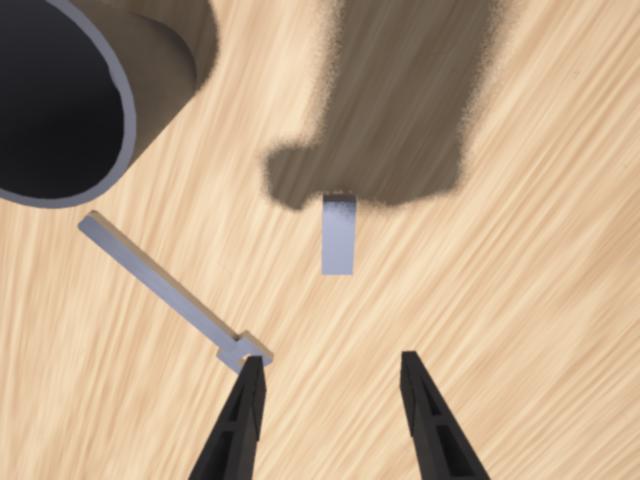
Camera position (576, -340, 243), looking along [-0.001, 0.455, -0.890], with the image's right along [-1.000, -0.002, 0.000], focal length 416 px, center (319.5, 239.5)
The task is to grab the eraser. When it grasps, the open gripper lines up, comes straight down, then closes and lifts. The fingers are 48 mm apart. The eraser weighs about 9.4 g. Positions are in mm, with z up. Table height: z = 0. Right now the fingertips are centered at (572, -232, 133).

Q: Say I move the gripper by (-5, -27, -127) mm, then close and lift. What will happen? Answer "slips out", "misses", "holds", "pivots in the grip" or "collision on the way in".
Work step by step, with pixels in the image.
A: Open fingertips: (295, 182) and (375, 179)
Their height above the table: 6 mm
Way in: clear.
Between the pads: nothing. They close 3 mm to the side of it.
Answer: misses

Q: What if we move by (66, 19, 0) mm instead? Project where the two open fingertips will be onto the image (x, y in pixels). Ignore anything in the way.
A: (92, 410) and (219, 407)

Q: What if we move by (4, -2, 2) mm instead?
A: (251, 373) and (388, 368)
